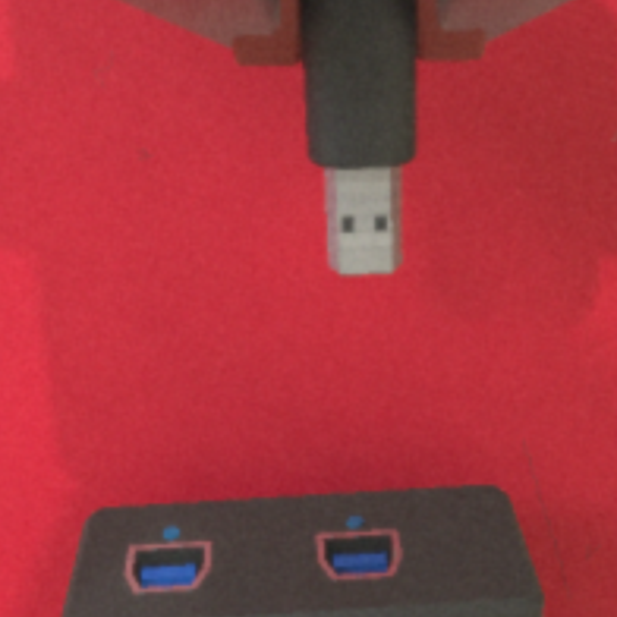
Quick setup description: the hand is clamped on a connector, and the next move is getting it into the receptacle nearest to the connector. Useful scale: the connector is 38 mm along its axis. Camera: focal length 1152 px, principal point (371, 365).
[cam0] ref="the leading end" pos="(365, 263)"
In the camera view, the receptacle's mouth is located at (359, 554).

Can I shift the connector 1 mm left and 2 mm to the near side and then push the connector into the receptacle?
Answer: Not yet. Tilt the connector's tail end 2° to the near side, pivoting on its leading end. Roll it 4° counterclockwise, as seen from its tail end. Then make that move, and push it straight in.

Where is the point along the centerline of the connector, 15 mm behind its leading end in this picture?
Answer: (361, 127)

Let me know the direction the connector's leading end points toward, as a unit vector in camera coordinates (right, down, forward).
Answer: [0.02, 0.91, 0.41]

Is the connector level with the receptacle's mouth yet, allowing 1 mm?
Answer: No

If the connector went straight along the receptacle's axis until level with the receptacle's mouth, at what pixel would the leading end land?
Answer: (370, 544)

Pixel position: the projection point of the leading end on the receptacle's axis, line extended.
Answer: (352, 271)

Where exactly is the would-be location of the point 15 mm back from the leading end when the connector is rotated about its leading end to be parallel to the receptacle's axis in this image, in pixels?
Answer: (362, 128)
